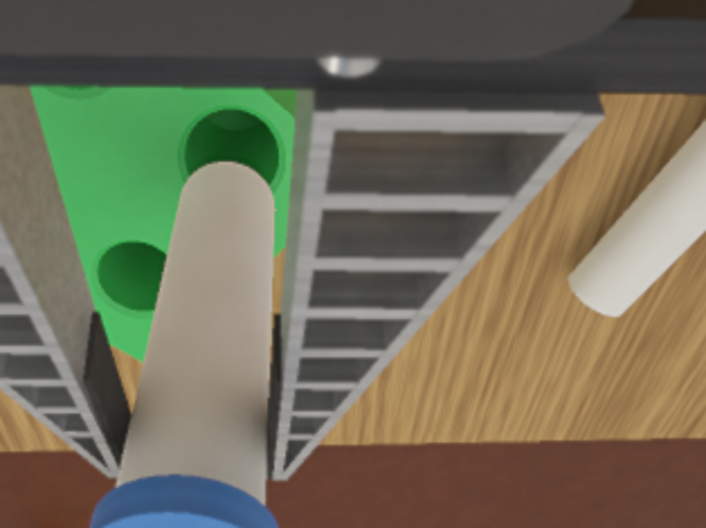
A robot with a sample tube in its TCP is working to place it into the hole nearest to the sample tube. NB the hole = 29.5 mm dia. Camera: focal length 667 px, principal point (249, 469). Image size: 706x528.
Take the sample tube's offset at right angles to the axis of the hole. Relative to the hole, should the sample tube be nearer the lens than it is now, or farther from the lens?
Nearer
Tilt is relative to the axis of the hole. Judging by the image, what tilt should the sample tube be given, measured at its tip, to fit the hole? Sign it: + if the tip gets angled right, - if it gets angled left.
-2°
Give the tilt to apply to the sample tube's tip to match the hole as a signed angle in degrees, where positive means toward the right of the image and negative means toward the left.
-2°
